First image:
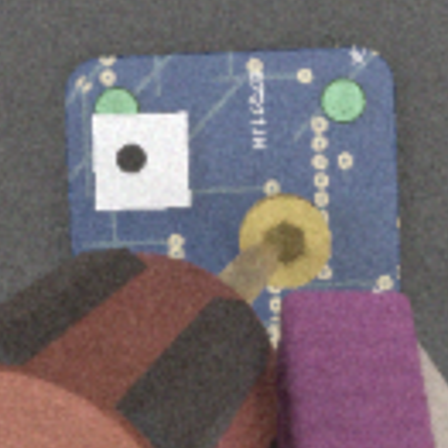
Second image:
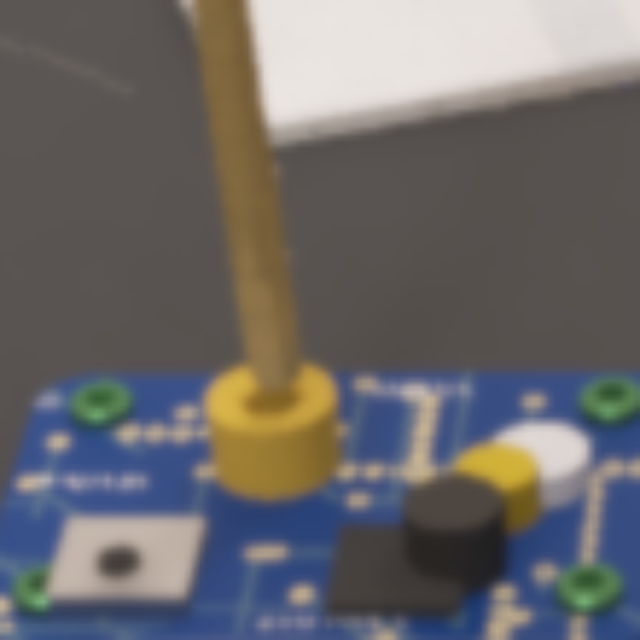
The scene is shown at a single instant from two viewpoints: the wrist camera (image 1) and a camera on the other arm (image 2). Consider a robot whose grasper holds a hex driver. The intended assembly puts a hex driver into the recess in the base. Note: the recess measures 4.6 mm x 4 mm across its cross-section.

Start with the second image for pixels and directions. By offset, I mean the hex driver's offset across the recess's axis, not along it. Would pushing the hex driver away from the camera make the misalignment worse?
No
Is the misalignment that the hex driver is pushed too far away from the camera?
No
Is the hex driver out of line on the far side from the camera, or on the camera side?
On the camera side, 2.6 mm.
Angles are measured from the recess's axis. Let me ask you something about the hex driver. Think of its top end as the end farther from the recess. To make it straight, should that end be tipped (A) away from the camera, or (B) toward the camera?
A
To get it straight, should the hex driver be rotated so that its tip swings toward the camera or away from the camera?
Toward the camera
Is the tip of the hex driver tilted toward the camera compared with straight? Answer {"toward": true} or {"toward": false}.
{"toward": false}
